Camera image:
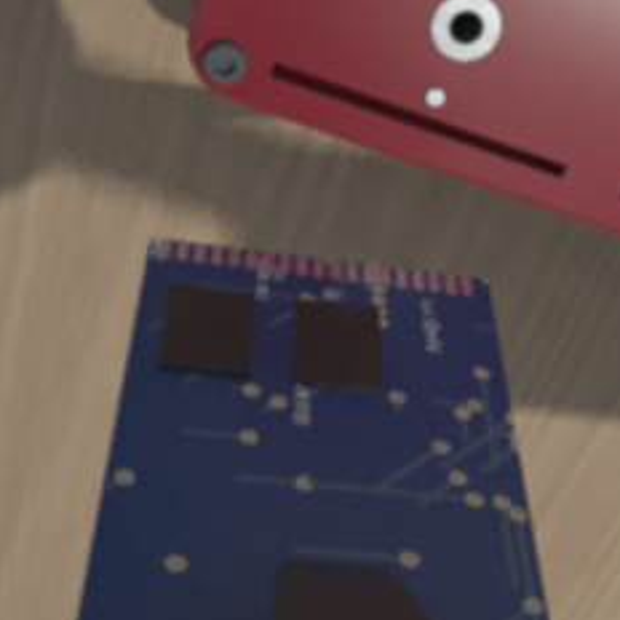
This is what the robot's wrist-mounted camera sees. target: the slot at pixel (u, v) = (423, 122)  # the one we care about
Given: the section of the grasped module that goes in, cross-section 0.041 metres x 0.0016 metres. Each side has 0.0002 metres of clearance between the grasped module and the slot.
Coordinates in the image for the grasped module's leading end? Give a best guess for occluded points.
(321, 262)
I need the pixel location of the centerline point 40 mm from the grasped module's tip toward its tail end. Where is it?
(322, 507)
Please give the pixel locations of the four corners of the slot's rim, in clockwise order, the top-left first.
(274, 61), (568, 165), (561, 178), (269, 76)
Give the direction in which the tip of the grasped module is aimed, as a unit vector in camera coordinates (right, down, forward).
[-0.05, -0.63, 0.78]
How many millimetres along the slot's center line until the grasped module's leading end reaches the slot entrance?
19 mm
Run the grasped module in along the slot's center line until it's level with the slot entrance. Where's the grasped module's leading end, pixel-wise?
(317, 191)
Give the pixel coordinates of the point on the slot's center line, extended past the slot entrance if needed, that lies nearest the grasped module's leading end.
(439, 188)
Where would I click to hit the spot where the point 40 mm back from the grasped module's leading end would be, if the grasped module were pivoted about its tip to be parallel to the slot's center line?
(334, 479)
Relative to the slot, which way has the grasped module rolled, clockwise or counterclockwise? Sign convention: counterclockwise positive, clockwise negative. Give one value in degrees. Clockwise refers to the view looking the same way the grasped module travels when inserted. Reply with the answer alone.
12
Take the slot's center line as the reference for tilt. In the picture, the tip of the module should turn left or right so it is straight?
left
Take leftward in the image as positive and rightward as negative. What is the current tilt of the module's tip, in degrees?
-2°
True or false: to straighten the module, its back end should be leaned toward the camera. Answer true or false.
true
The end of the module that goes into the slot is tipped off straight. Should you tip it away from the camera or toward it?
away
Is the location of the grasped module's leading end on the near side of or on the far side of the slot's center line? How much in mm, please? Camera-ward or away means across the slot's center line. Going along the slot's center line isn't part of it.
far side, 8 mm
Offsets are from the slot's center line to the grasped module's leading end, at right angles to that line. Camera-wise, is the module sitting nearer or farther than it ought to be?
farther
